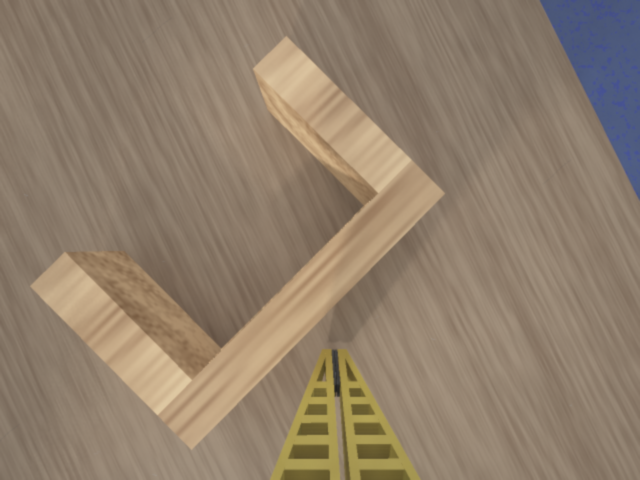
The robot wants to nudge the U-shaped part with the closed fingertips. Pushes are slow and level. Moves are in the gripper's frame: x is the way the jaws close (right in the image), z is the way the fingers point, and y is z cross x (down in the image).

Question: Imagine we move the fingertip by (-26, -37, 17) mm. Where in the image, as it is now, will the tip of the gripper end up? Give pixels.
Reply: (280, 271)

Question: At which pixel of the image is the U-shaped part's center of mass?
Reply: (270, 260)

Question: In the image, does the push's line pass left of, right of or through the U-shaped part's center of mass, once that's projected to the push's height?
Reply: Through it

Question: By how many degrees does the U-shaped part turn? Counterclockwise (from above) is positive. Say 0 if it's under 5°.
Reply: 0
